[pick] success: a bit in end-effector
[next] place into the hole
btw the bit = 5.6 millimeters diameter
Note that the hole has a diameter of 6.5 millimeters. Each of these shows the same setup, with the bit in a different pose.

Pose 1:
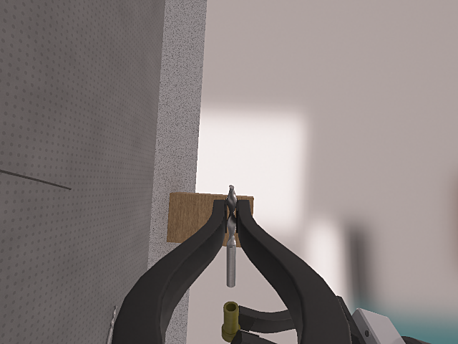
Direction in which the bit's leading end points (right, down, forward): [0.00, 0.94, 0.34]
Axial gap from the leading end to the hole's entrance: 18.6 mm

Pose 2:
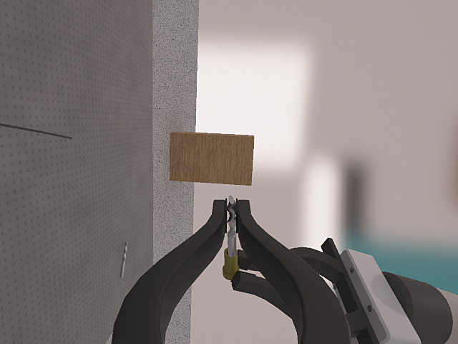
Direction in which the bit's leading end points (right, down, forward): [0.02, 0.65, 0.76]
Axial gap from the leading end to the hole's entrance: 3.4 mm

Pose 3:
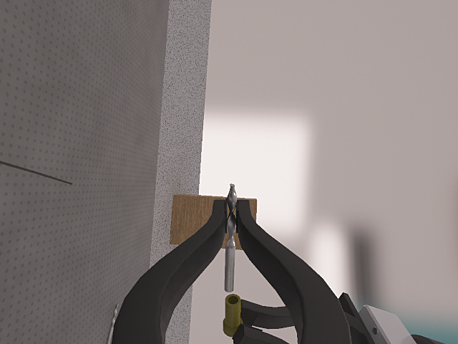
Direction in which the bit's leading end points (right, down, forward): [-0.03, 0.97, 0.25]
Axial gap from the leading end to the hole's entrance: 9.6 mm

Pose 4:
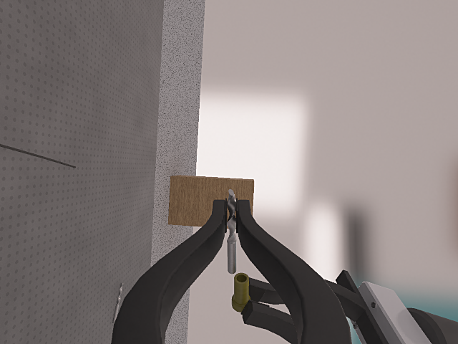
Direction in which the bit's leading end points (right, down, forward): [0.01, 0.83, 0.56]
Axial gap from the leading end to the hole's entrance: 2.8 mm

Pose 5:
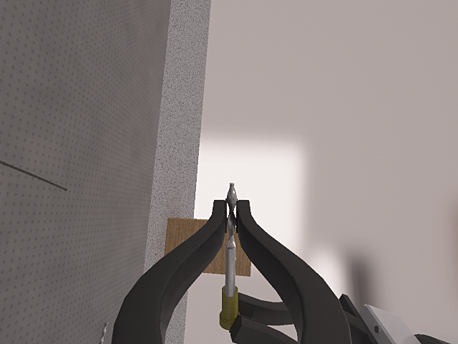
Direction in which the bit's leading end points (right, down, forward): [-0.02, 0.99, 0.14]
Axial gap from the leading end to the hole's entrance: 0.4 mm

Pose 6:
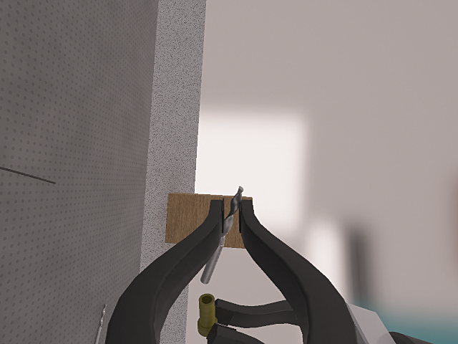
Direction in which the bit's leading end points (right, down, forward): [-0.33, 0.89, 0.32]
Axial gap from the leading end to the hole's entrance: 10.3 mm

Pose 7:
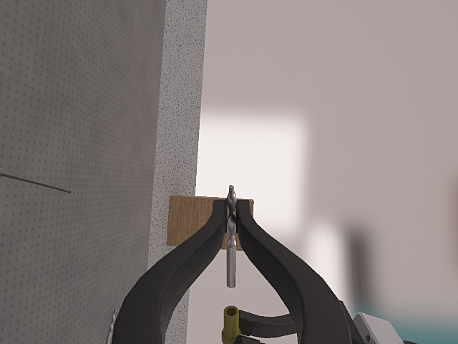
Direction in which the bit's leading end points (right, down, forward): [0.00, 0.94, 0.33]
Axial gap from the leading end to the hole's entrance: 20.3 mm

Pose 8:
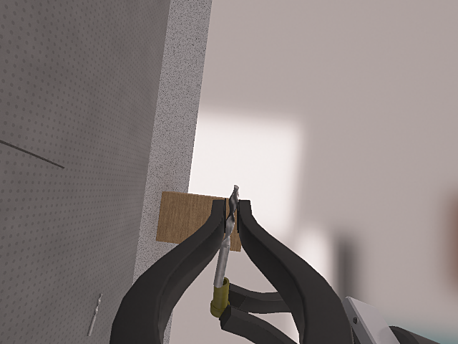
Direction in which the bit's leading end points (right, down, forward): [-0.16, 0.93, 0.32]
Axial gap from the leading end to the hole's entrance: 2.4 mm
